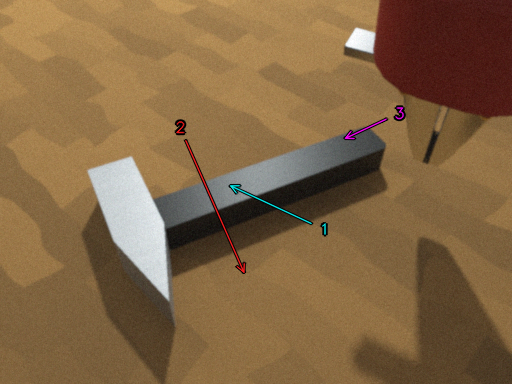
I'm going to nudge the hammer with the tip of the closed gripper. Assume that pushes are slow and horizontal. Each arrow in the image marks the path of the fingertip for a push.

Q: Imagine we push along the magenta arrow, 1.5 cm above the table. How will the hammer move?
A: It slides along with almost no turn.
